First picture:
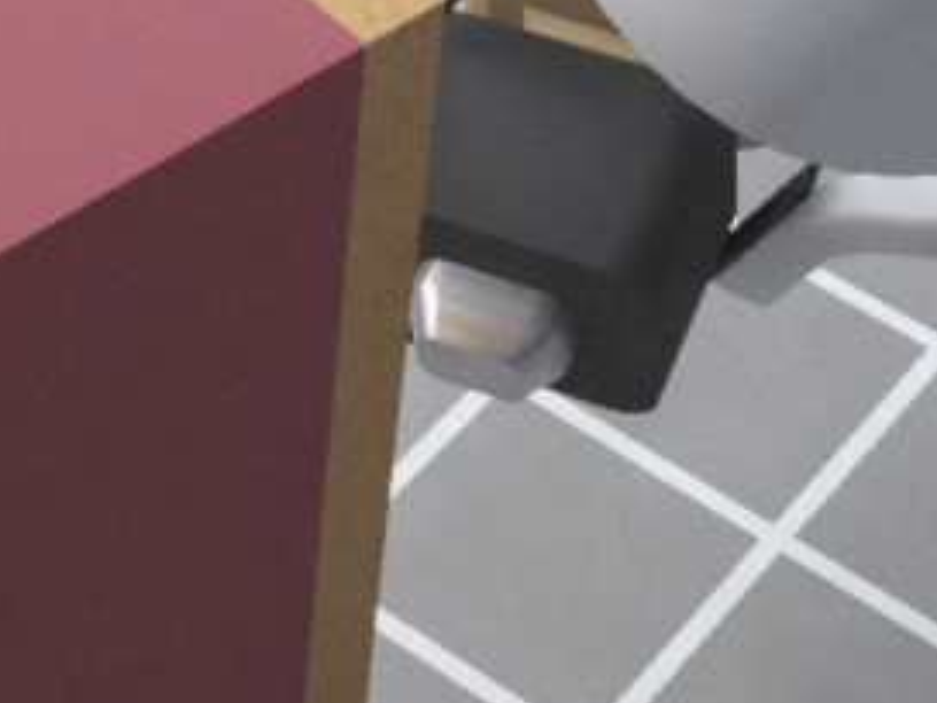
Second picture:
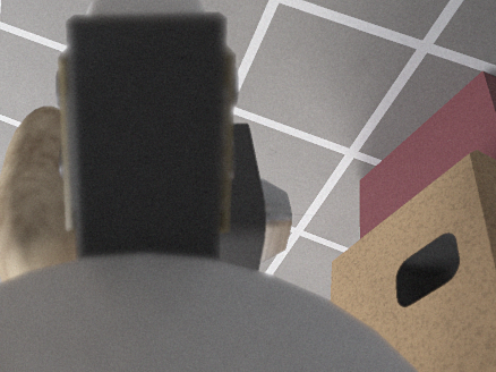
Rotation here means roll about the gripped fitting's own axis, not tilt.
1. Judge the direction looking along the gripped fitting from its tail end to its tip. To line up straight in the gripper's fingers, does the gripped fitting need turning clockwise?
no
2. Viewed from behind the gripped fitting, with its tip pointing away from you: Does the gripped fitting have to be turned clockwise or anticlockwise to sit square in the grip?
anticlockwise
